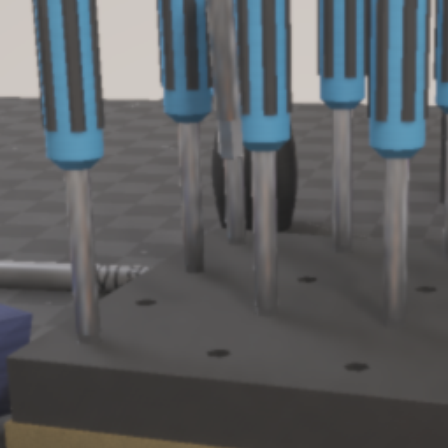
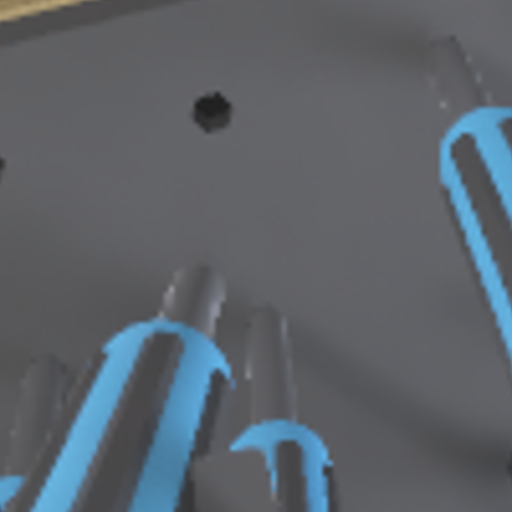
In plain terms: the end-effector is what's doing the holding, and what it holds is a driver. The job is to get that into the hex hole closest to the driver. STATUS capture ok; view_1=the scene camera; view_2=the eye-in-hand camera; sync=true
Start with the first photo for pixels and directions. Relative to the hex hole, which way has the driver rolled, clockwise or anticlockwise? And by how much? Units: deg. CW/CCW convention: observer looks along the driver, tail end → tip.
Unclear from this view: probably between 21° clockwise and 9° anticlockwise. A closer look or another angle would help.
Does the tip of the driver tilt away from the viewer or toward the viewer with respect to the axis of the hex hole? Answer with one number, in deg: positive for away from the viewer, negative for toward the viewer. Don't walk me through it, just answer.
11
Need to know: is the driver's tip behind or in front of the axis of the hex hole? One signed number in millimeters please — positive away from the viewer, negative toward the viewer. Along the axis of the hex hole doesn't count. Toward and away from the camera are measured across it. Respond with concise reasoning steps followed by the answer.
The first photo: tip at (231, 155), hex hole at (218, 353)
The second photo: tip at (203, 271), hex hole at (212, 113)
Let g be the gap along the axis, d the offset away from the first photo's camera, and s the offset to the right in the first photo
s ≈ 4.8 mm
In the first photo it looks 48.7 mm out along the axis: 0.95 g + 0.32 d = 48.7
In the second photo it looks 20.6 mm out along the axis: 0.3 g + 0.79 d + 0.54 s = 20.6
Solving: g = 50.0 mm, d = 3.8 mm
So: 3.8
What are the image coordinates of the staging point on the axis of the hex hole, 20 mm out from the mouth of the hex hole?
(216, 278)
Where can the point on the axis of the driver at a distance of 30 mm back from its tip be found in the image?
(222, 34)
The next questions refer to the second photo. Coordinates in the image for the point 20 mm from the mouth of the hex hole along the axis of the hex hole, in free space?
(213, 154)
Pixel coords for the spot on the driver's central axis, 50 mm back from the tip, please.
(167, 372)
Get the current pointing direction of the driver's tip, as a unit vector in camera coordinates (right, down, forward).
[0.16, -0.14, 0.98]
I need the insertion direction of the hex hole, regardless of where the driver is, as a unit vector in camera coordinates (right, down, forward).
[0.08, -0.32, 0.94]
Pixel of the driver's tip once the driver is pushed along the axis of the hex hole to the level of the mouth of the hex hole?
(202, 150)
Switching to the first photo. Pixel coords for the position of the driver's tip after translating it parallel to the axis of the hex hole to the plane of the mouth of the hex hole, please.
(237, 347)
